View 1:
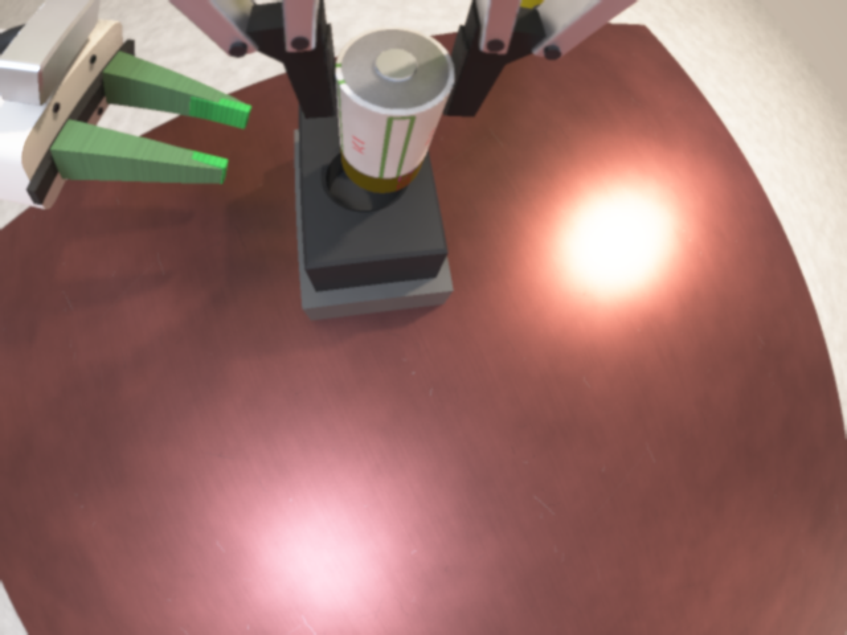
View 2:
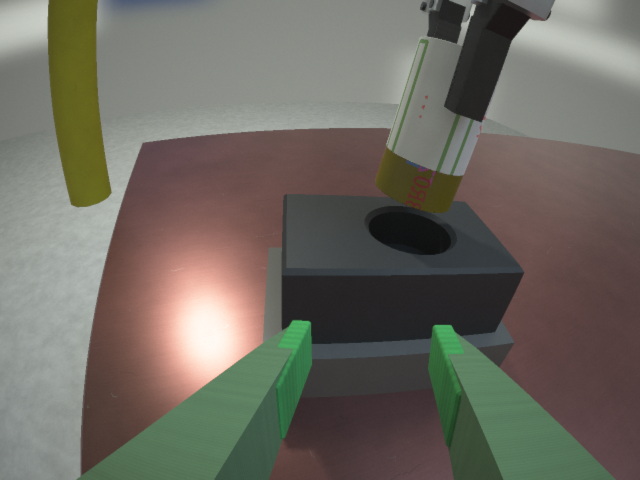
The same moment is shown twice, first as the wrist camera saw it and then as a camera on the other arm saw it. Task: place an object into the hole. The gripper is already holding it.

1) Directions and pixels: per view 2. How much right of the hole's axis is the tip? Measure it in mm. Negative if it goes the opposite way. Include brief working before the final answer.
Tip at (412,193), hole at (411,227)
Gap along the axis ≈ 12.1 mm
Pushed straight in, it lands at (407,219)
Its miss has a component of 5.9 px left
Scale that way ≈ 2.37 px/mm
Offset = 5.9 / 2.37 = 2.5 mm
=> -2.5
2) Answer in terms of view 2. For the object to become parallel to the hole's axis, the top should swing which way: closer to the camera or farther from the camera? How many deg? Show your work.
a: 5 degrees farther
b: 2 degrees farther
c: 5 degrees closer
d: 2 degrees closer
If it were straight, the object would be seen about 67° from end-on
It's seen about 72° from end-on
Its top leans 72 - 67 = 5° farther from the camera, so its tip points closer to the camera
=> c
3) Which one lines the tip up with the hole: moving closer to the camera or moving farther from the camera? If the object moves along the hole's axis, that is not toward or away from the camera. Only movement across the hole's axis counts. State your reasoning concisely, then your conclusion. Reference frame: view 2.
View 2: tip at (412,193), hole at (411,227)
View 1: tip at (381,156), hole at (365,173)
Let g be the gap along the axis, d the offset away from view 2's camera, and s the offset to the right in view 2
s ≈ -2.5 mm
In view 2 it looks 13.7 mm out along the axis: 0.88 g + 0.47 d = 13.7
In view 1 it looks 6.9 mm across the axis (right is positive): 0.95 d - 0.32 s = 6.9
Solving: g = 12.1 mm, d = 6.4 mm
=> Closer
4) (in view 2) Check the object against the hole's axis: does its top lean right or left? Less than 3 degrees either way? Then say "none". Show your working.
Tip at (412,193)
30 mm back along its center line: (437,125)
If it were straight, that would be at (426,123)
The difference has a component of 11.5 px right
At about 2.6 px/mm, that's 11.5 / 2.6 = 4.4 mm
Its top leans asin(4.4 / 30) = 8° that way, so its tip points left
=> Right
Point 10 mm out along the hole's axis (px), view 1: (365,160)
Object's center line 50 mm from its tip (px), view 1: (392,87)
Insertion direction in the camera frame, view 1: [-0.10, 0.19, 0.98]
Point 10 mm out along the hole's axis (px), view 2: (416,206)
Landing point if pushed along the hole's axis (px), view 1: (381,172)
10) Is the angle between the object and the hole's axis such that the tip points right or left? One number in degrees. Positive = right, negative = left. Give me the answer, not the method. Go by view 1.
-2
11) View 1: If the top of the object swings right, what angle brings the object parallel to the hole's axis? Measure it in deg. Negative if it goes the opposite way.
-2
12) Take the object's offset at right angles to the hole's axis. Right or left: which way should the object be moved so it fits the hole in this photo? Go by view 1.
left
